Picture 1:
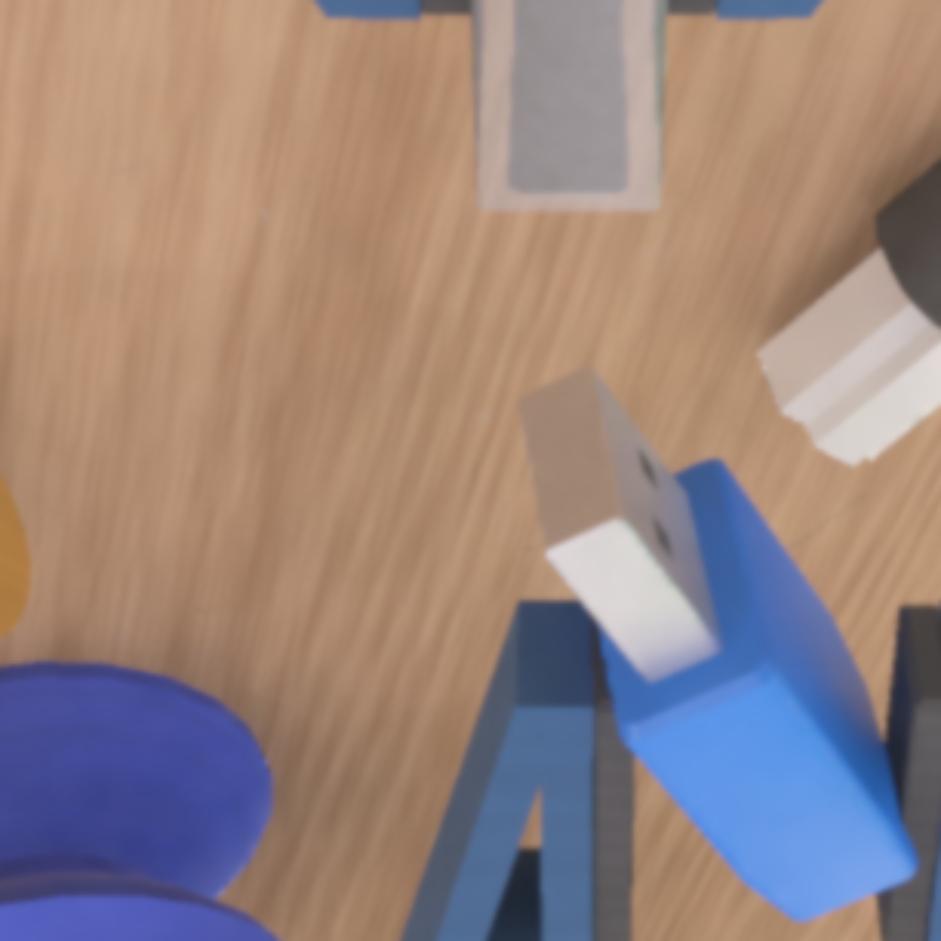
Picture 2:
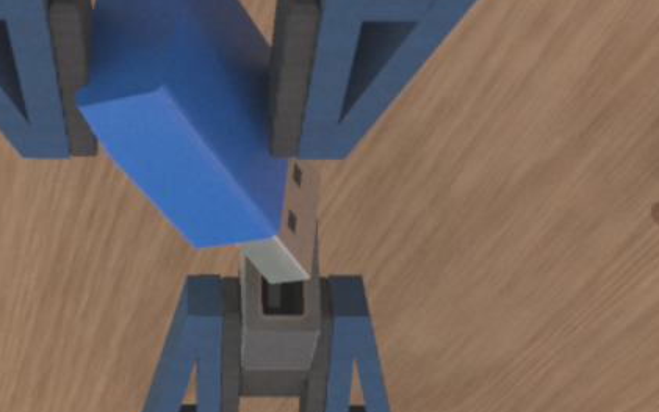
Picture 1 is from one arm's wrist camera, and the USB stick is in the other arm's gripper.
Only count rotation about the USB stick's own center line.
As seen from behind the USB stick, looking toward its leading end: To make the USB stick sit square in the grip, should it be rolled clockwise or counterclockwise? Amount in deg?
8° counterclockwise
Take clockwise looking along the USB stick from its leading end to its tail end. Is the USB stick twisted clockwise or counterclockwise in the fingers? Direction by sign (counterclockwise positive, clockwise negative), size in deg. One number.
+8
